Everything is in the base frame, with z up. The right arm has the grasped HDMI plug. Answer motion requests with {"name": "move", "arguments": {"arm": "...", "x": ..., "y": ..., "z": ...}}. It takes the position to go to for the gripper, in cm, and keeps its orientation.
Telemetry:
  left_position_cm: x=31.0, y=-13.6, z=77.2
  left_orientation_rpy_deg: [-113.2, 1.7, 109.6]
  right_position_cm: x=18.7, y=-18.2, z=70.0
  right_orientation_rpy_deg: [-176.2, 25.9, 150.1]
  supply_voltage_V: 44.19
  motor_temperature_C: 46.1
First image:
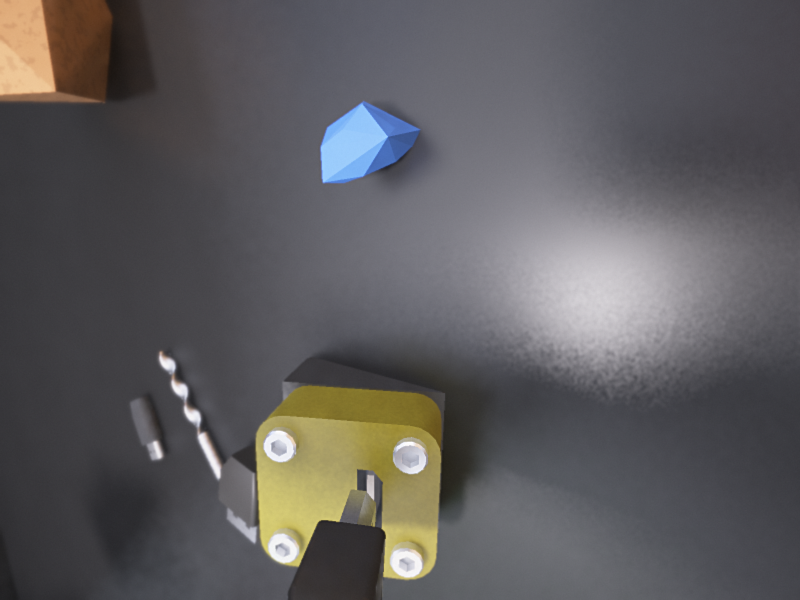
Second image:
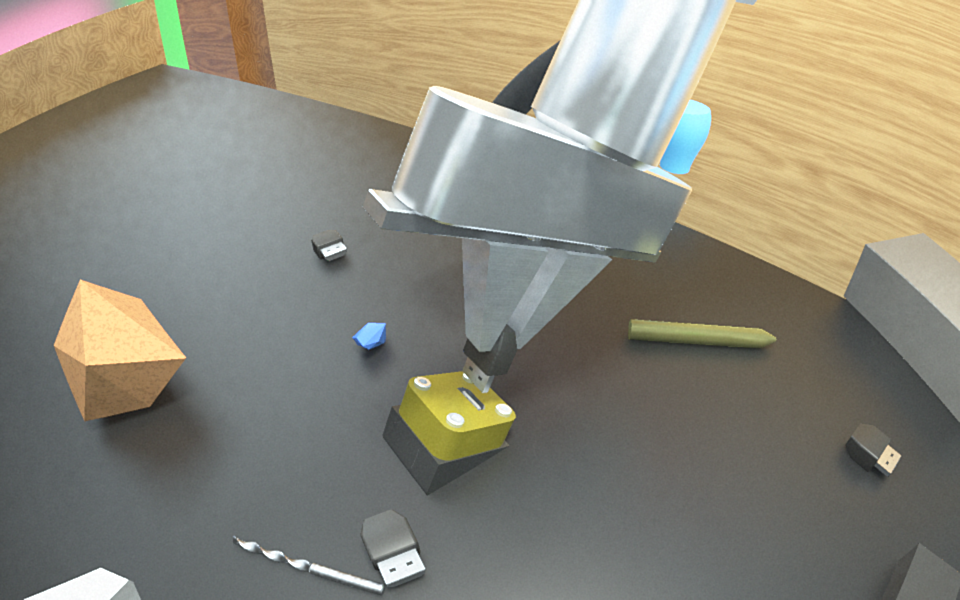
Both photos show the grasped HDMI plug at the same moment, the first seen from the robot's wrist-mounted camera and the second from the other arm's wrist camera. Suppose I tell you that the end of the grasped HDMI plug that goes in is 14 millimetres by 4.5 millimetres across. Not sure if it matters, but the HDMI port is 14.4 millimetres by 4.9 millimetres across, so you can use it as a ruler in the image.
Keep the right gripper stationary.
{"name": "move", "arguments": {"arm": "right", "x": 18.7, "y": -18.2, "z": 70.0}}
